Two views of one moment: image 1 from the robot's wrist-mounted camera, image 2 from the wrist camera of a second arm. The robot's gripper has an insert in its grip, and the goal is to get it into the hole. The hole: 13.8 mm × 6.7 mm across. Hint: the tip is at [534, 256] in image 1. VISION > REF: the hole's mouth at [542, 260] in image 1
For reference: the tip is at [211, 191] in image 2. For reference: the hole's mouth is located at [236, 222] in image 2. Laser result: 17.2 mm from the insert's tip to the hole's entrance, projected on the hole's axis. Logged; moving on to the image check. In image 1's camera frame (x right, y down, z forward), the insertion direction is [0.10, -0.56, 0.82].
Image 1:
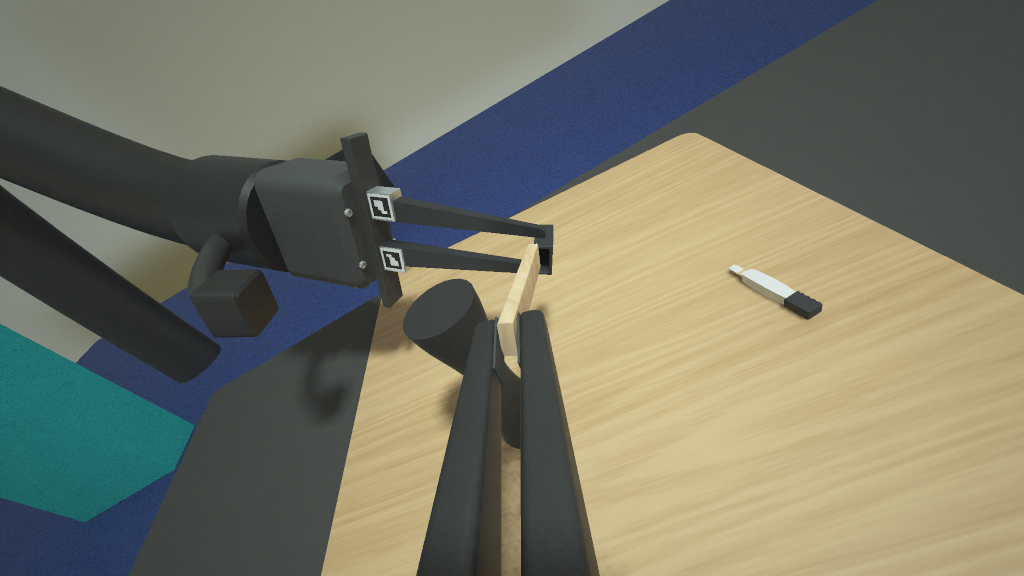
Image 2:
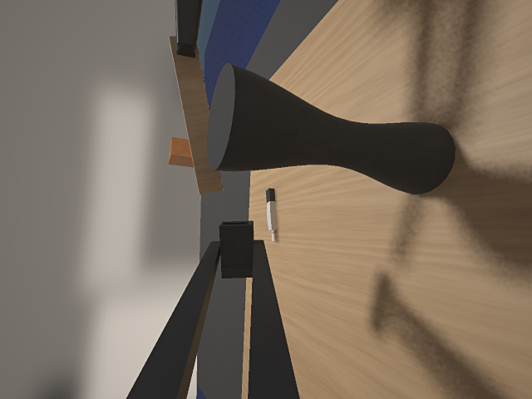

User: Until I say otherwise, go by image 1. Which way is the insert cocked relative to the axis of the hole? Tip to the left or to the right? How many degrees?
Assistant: Right, 4.1°
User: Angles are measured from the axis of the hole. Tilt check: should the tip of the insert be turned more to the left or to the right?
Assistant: left
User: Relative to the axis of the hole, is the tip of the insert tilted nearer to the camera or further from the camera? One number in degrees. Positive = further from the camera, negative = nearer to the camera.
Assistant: 6.5
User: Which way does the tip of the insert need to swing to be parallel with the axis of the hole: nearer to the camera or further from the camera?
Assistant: Nearer
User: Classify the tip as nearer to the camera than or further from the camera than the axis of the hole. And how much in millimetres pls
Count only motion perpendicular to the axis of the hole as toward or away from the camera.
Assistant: Nearer, 12 mm
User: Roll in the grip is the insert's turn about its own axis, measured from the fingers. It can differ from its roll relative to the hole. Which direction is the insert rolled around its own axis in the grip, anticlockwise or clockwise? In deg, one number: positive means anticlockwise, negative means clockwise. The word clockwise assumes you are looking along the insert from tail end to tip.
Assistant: -9.3
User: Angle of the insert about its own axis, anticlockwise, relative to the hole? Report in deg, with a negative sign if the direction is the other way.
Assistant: 8.3
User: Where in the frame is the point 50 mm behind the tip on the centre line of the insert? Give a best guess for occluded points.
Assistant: [518, 305]
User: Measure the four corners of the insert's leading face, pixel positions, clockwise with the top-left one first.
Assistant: [527, 244], [537, 243], [540, 267], [530, 268]
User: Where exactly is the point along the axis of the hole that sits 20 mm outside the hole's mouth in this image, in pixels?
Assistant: [541, 280]
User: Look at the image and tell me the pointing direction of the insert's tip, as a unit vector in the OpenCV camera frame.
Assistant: [0.17, -0.46, 0.87]
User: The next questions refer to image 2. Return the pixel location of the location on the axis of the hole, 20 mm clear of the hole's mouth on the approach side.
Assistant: [235, 185]
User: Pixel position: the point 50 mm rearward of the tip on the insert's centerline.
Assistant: [192, 88]
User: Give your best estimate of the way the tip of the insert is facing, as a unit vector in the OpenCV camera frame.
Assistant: [0.14, 0.97, 0.19]
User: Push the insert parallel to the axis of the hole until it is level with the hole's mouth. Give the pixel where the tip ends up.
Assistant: [213, 225]
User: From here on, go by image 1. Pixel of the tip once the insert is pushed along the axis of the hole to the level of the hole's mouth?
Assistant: [535, 240]
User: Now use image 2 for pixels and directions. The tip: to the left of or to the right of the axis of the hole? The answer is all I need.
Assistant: Left
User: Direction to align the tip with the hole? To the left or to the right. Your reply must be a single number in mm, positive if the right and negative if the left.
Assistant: 12
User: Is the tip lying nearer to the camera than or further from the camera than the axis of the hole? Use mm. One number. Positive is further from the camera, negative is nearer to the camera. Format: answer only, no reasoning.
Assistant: -2
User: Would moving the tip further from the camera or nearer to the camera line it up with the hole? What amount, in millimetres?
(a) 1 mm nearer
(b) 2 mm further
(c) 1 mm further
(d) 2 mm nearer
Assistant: b
